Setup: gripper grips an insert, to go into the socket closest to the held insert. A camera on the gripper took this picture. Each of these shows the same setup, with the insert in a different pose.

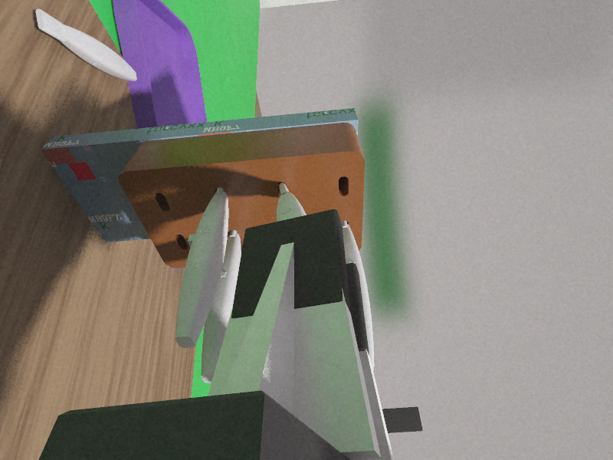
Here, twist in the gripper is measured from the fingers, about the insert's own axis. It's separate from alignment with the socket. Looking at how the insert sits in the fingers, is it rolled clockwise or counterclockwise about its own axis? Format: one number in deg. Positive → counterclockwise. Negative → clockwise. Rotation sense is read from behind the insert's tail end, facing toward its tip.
3.8

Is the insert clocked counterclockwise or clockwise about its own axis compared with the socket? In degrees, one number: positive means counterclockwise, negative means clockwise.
19.2

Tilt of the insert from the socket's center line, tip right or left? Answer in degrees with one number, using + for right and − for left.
-5.4

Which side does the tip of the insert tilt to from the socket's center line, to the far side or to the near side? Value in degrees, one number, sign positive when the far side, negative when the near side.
19.5
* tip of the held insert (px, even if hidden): [285, 192]
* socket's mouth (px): [282, 192]
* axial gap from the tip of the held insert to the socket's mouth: 0.20 cm

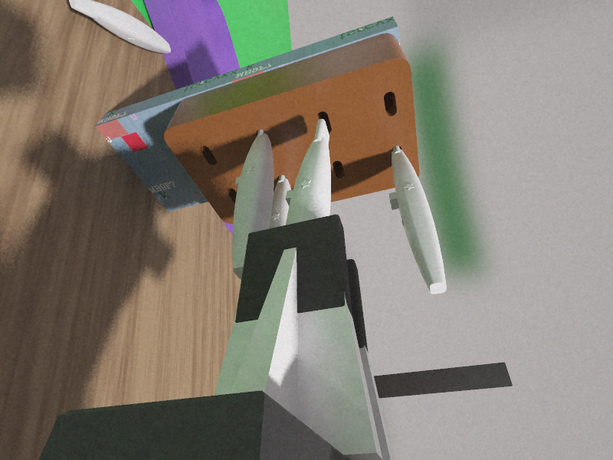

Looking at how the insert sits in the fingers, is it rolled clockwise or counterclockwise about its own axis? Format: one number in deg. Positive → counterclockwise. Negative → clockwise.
0.0

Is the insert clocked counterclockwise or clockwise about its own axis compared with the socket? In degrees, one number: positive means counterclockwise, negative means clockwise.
0.0

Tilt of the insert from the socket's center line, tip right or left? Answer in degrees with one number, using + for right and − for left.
7.4

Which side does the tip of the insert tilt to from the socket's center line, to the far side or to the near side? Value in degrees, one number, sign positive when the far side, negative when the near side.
-1.2
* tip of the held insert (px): [323, 128]
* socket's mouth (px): [324, 123]
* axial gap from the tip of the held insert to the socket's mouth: 1.04 cm

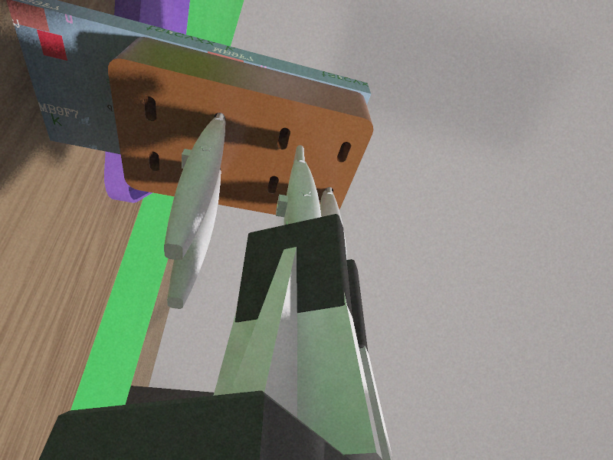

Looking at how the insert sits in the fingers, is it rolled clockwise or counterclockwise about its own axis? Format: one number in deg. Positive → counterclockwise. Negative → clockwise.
-30.3

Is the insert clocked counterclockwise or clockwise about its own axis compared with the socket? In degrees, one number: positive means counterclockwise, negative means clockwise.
1.9

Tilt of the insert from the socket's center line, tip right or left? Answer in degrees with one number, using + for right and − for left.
-1.5

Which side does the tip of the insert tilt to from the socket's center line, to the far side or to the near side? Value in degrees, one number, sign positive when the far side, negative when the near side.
6.5
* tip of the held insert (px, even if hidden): [298, 155]
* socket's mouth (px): [283, 139]
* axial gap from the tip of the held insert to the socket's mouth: 0.98 cm

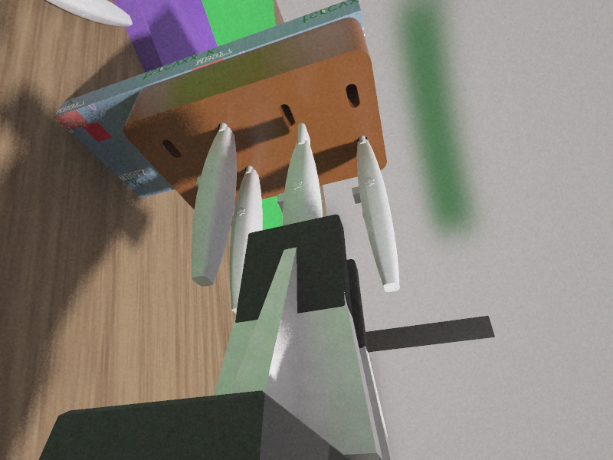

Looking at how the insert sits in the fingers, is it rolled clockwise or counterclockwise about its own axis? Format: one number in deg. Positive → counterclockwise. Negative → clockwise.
0.0

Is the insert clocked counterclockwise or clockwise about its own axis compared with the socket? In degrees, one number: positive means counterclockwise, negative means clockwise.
0.0

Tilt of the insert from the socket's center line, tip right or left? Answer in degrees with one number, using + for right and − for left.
1.9

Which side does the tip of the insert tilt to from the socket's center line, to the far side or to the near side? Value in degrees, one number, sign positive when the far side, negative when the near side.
6.6
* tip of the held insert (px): [304, 132]
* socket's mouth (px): [287, 115]
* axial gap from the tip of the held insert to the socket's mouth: 1.00 cm

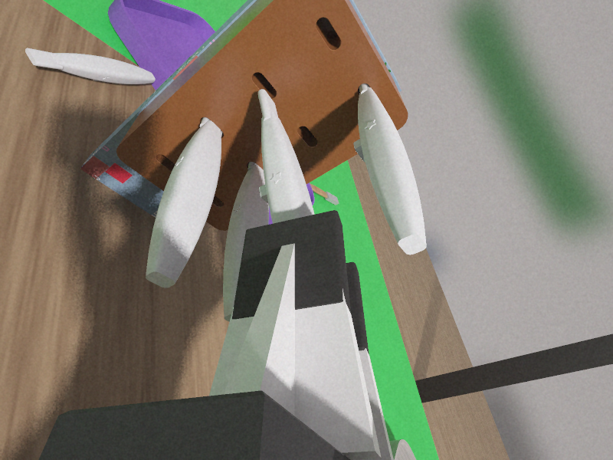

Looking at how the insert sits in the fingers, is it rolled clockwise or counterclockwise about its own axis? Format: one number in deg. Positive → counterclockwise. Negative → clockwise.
9.7

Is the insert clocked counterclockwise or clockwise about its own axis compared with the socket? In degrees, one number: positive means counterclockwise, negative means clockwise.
-10.8

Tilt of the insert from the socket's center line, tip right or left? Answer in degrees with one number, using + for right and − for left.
-14.6

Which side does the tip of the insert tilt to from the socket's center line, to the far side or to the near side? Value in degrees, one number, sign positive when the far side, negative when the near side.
-11.6
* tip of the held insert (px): [266, 98]
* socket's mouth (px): [264, 86]
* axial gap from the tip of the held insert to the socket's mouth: 0.27 cm

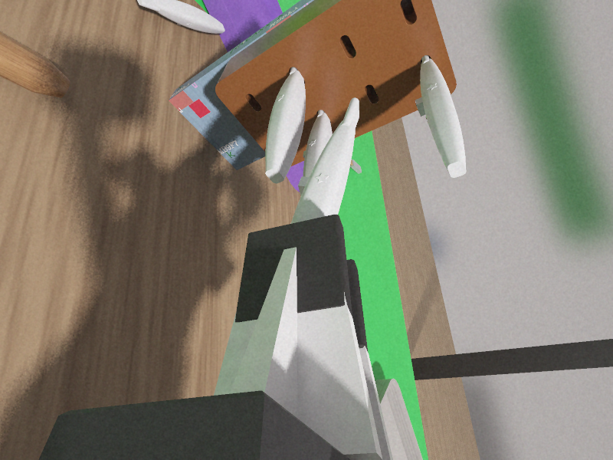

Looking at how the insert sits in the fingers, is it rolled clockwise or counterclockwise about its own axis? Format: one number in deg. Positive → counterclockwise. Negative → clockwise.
-11.7

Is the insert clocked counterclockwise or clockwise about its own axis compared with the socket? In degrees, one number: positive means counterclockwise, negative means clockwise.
-25.6

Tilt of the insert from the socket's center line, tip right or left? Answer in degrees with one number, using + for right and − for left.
13.2

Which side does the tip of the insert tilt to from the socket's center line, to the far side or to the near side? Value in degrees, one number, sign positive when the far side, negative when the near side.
-7.3
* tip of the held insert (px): [355, 108]
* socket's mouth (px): [348, 47]
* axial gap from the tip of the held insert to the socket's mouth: 4.60 cm

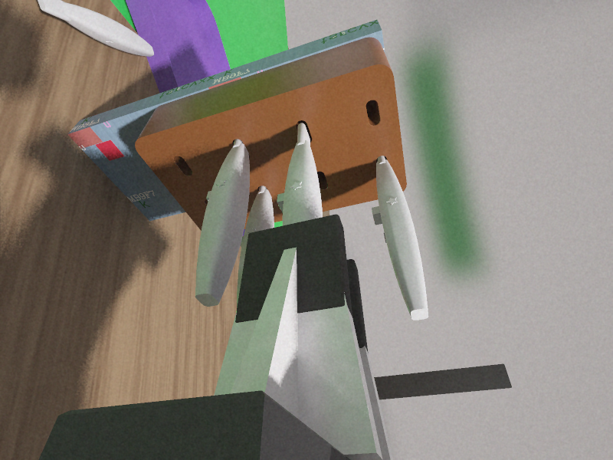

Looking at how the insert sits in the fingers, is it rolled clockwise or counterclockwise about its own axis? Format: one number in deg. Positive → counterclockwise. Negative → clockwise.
0.0

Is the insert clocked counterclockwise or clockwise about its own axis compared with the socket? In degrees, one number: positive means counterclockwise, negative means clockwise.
0.0

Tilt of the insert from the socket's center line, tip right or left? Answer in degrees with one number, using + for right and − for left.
0.0

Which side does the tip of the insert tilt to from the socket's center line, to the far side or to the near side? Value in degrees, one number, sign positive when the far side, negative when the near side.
0.0
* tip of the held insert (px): [304, 132]
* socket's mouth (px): [304, 132]
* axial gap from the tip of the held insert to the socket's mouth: 0.01 cm

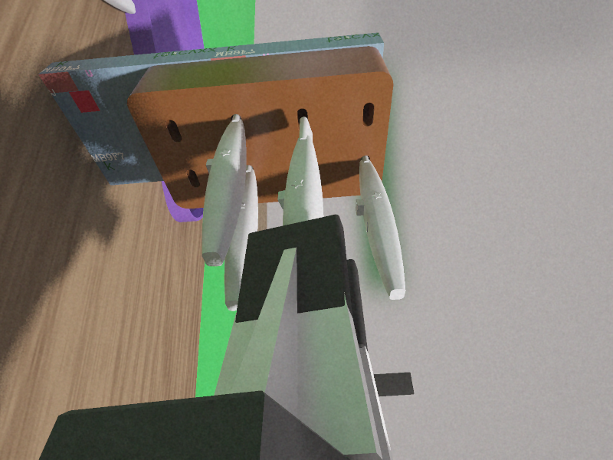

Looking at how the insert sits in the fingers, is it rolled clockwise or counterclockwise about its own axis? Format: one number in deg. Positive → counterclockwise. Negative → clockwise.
-0.1

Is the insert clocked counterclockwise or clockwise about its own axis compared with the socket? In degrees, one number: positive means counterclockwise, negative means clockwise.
13.3

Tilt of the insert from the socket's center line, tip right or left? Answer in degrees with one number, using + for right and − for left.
3.0

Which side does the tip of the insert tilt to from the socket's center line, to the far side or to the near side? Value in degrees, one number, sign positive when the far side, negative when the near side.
-2.5
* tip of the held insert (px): [306, 126]
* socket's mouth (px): [302, 120]
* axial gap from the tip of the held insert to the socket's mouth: 1.07 cm
